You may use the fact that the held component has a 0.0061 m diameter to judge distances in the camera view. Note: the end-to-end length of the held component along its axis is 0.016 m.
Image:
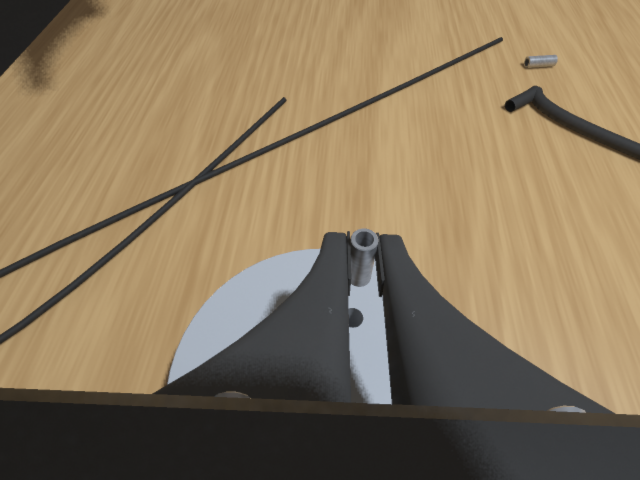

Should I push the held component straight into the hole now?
Yes. It's lined up and straight, so slide it straight in.
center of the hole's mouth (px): (352, 317)
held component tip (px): (358, 276)
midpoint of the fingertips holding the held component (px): (362, 240)
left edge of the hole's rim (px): (342, 315)
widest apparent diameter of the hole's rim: 22 px
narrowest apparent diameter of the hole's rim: 20 px
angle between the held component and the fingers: 73°
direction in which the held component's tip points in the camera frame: [-0.02, 0.59, 0.80]
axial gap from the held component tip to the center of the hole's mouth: 24.0 mm
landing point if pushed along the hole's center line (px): (352, 317)
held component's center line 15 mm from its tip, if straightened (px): (364, 241)
